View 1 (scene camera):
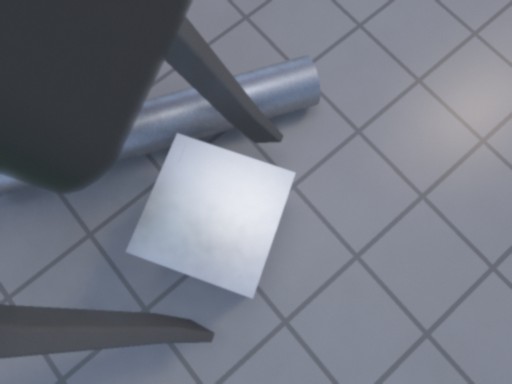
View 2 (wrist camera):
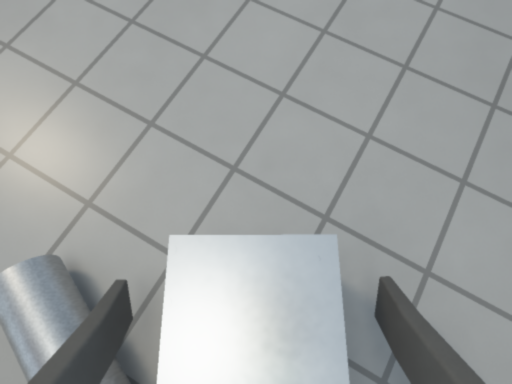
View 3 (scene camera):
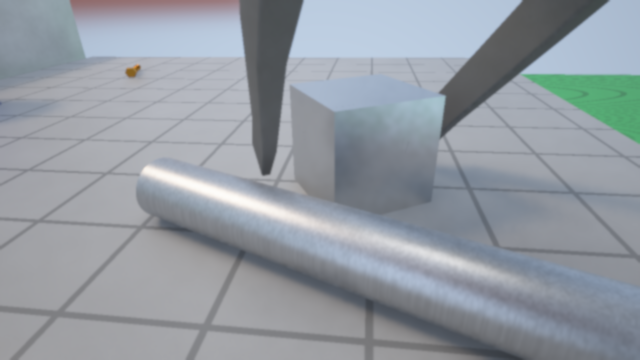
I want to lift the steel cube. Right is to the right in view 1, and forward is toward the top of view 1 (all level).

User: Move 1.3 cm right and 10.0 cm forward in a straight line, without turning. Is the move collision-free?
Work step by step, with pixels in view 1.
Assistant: Path of the gripper's tip: [236, 228] to [260, 56]
Height above the table: 2.6 cm to 2.6 cm
After 1.3 cm, a finger hits the solid steel rod at [256, 110].
Answer: No
